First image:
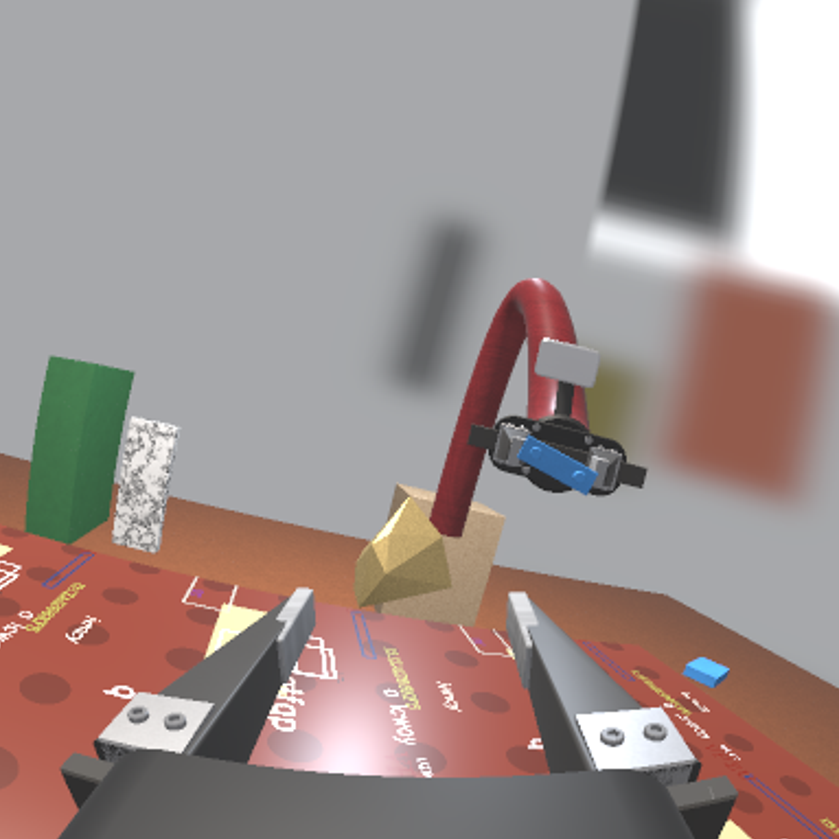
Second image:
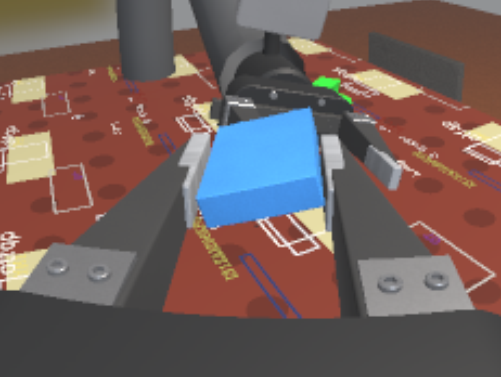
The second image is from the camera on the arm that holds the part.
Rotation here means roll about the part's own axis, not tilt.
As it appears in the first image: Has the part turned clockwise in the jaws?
Yes
